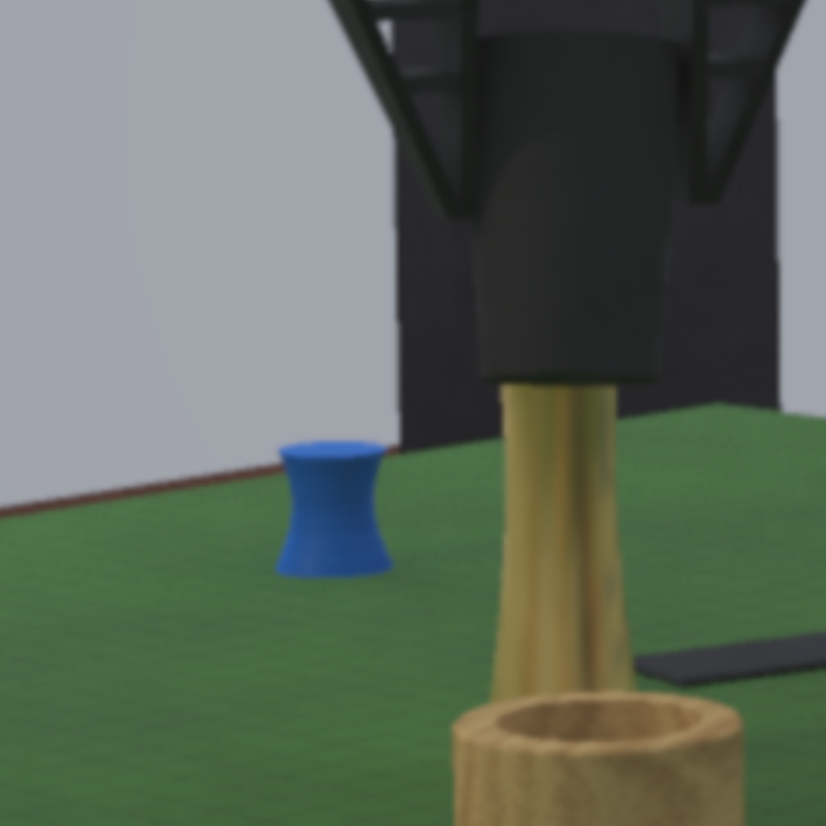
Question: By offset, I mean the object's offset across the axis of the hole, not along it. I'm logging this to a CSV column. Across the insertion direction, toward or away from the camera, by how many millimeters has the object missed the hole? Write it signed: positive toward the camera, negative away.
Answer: 7.6

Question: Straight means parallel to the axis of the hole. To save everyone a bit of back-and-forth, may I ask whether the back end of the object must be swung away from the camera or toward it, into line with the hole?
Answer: Toward

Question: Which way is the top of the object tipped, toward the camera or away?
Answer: away

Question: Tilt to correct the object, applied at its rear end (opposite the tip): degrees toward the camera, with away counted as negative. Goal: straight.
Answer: 12°

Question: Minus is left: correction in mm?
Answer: 2.1 mm

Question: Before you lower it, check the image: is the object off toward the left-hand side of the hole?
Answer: Yes
